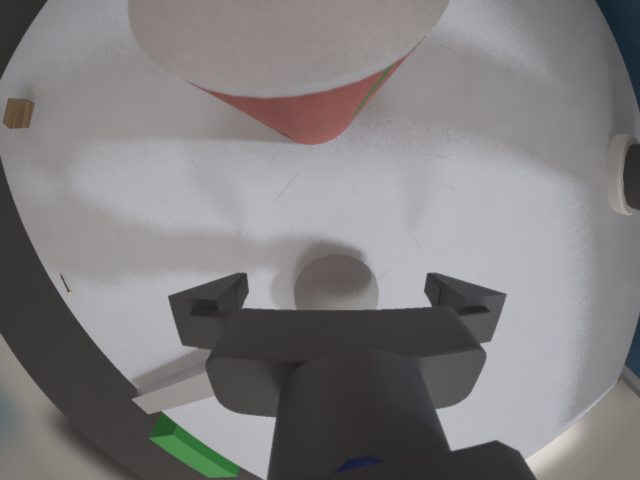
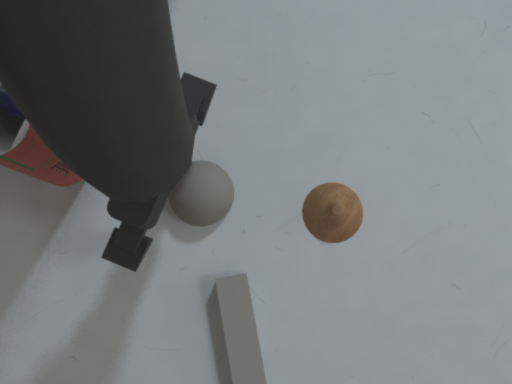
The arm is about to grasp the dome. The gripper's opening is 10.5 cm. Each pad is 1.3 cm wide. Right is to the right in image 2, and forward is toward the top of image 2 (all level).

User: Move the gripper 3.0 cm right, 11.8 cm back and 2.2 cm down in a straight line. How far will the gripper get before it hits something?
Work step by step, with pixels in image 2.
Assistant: Path of the gripper's tip: [170, 178] to [206, 316]
Height above the table: 3.2 cm to 0.9 cm
After 4.3 cm, a finger hits the dome at [208, 172].
Answer: About 4.3 cm
